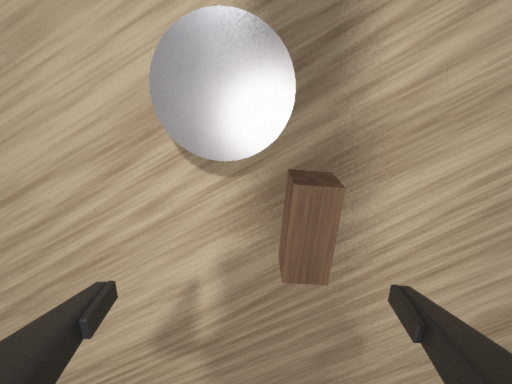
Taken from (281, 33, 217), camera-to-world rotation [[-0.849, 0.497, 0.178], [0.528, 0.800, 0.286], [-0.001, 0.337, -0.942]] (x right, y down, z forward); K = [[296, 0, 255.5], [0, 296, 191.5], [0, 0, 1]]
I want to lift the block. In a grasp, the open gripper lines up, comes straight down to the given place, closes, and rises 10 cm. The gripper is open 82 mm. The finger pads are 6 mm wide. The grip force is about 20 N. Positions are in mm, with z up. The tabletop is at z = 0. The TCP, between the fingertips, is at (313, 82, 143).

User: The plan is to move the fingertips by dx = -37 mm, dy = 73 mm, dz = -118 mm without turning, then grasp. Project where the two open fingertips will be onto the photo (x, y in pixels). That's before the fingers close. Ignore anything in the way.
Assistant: (294, 232) and (407, 234)

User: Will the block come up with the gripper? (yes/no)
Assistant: no
